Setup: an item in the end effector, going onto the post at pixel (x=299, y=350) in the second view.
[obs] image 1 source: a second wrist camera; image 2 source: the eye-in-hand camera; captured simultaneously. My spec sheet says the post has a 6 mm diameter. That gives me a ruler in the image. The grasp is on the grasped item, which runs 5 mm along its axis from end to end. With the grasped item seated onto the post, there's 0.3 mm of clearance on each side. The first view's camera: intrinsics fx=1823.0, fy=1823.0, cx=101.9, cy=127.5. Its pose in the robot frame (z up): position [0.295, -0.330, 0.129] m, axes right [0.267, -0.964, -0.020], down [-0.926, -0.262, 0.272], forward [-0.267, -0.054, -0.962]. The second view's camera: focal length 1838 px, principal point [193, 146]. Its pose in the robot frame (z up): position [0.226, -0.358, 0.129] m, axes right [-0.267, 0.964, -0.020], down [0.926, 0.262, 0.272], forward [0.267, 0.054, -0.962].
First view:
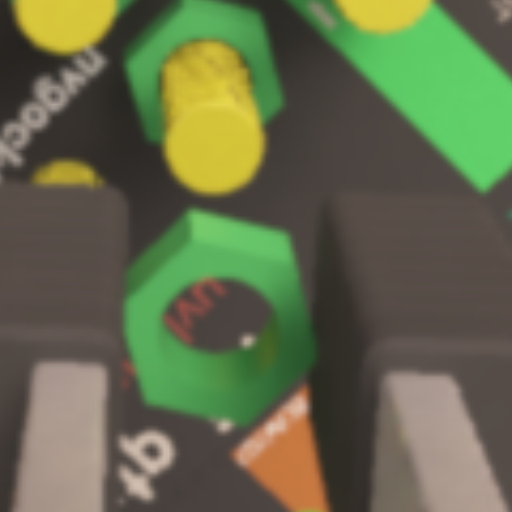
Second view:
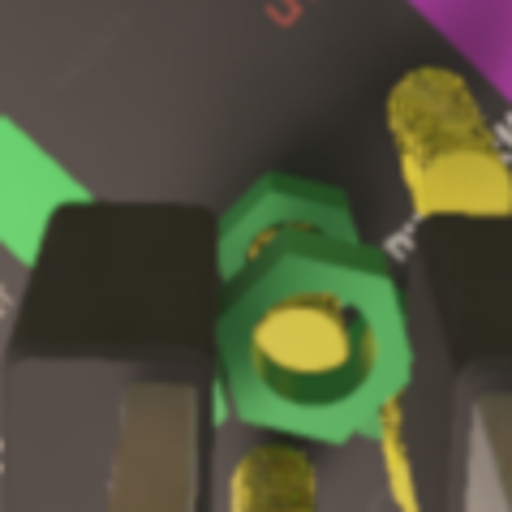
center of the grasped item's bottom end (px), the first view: [215, 299]
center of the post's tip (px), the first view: [213, 149]
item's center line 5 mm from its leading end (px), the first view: [219, 333]
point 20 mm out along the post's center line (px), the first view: [229, 263]
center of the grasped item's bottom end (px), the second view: [310, 315]
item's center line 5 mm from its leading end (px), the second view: [314, 349]
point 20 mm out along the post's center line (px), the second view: [313, 499]
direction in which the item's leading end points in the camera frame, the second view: [0.02, -0.27, 0.96]
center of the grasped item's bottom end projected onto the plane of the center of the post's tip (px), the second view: [303, 258]
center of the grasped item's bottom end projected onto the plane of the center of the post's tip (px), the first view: [209, 243]
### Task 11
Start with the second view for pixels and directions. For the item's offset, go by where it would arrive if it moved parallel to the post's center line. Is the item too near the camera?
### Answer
Yes
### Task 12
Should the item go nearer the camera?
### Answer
No
